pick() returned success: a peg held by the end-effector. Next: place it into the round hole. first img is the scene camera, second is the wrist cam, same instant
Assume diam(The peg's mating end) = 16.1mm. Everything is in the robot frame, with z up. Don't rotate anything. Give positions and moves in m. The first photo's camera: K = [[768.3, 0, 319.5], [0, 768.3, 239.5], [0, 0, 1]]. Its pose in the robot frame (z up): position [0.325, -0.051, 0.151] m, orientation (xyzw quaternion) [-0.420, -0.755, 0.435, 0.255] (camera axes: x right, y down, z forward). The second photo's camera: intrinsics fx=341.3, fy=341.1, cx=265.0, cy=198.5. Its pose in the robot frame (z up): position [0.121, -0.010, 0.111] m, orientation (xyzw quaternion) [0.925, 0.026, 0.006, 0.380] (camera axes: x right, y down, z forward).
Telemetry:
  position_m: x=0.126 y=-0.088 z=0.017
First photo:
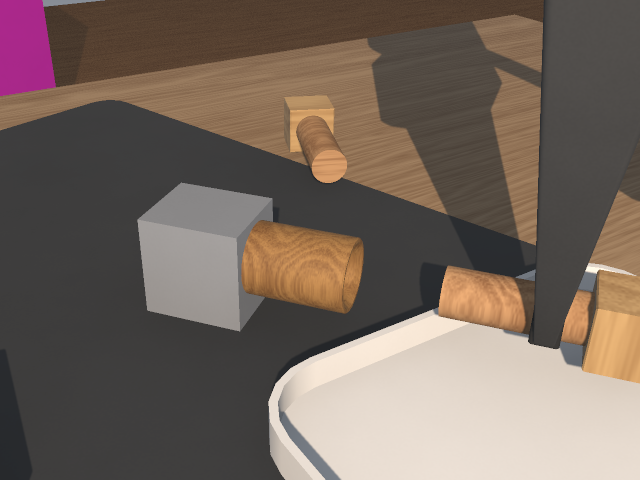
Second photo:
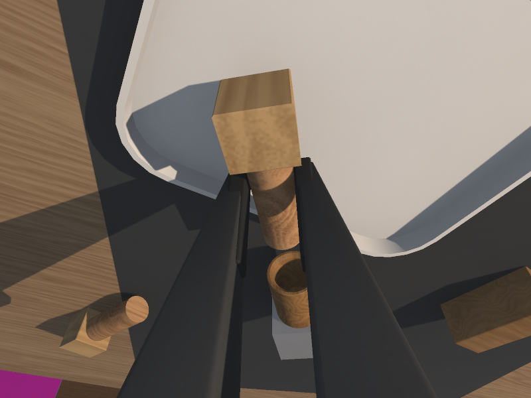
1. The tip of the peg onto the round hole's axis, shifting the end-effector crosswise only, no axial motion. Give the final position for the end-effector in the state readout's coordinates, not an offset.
x=0.126 y=-0.088 z=0.016
